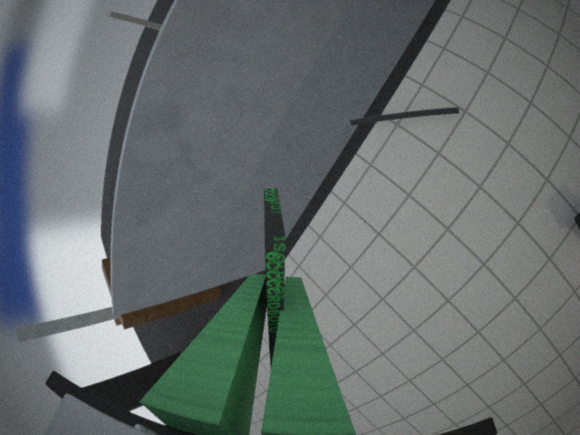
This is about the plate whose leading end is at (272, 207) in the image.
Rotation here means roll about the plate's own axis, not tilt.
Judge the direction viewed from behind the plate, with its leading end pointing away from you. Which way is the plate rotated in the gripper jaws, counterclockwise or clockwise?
clockwise

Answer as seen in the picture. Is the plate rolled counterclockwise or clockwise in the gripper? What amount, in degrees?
counterclockwise, 9 deg

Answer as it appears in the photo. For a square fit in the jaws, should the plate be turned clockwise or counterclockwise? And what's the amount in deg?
clockwise, 9 deg

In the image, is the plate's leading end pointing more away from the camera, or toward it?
toward

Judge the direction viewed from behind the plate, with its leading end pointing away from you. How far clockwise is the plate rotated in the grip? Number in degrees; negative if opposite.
+9
